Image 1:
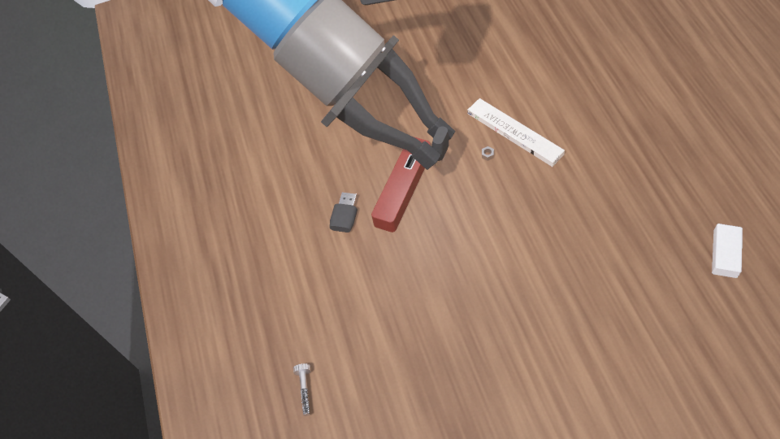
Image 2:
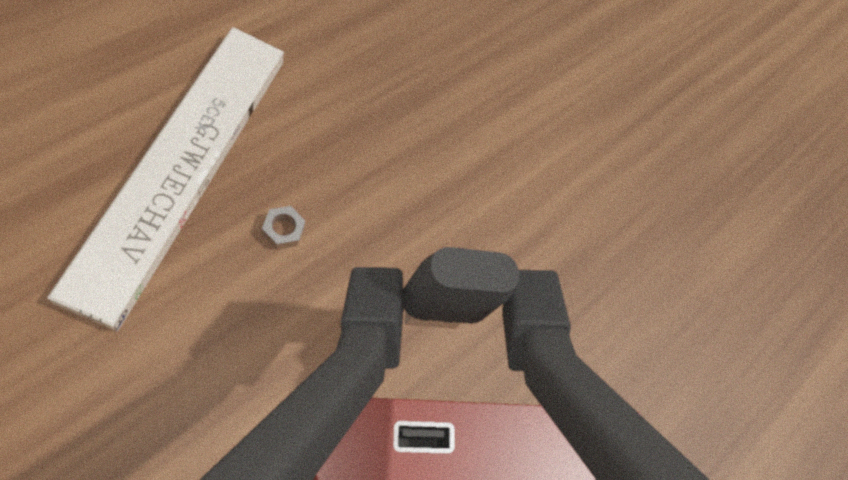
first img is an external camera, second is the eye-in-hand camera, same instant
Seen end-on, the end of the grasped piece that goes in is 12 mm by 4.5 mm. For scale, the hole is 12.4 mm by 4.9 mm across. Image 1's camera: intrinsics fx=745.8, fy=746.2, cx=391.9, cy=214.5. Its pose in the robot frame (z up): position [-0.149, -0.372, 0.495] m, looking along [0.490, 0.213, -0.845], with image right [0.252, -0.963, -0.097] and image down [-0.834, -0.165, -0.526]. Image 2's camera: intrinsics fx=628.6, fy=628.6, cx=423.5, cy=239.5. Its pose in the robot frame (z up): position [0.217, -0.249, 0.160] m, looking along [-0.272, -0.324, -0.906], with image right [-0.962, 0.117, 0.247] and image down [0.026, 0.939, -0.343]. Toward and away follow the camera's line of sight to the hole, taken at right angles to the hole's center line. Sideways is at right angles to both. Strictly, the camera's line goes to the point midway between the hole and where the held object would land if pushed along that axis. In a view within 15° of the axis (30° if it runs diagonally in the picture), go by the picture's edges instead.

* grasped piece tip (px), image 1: [440, 160]
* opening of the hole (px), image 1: [410, 161]
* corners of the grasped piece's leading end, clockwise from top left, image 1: [440, 154], [446, 155], [440, 167], [435, 165]
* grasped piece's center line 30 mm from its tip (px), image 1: [440, 137]
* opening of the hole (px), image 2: [424, 437]
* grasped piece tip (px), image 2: [430, 317]
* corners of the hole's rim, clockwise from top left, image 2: [397, 424], [450, 426], [450, 449], [397, 447]
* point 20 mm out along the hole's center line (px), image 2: [449, 431]
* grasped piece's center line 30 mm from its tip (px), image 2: [471, 273]
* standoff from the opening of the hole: 10.4 mm
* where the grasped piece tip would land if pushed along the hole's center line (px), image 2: [419, 327]
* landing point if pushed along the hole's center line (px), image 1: [441, 168]
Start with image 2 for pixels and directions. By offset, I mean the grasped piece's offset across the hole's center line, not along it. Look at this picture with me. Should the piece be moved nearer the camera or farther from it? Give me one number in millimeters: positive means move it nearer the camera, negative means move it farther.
+11.7 mm
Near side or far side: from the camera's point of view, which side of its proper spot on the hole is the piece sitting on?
Far side
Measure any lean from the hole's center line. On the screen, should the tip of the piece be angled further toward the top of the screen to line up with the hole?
Yes
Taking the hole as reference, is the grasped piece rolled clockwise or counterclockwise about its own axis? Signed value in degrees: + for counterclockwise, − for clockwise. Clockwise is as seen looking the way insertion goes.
0
